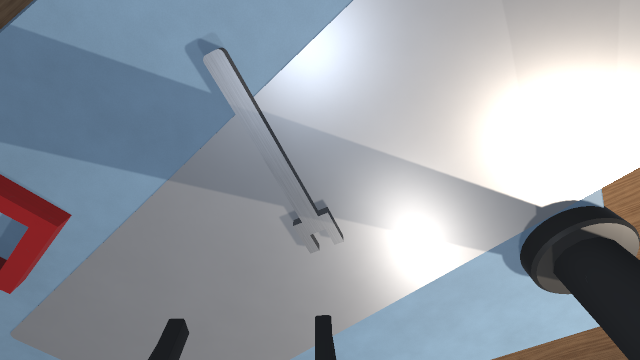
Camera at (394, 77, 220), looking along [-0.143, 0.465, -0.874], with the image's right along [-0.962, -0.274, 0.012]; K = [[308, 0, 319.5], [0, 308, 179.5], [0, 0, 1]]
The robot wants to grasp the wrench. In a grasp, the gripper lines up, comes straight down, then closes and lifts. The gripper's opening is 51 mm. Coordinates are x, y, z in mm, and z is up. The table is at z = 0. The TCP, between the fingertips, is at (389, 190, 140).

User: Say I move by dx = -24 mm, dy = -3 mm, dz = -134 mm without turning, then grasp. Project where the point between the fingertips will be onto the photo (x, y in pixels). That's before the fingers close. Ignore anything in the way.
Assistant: (313, 174)

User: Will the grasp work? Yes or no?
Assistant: No
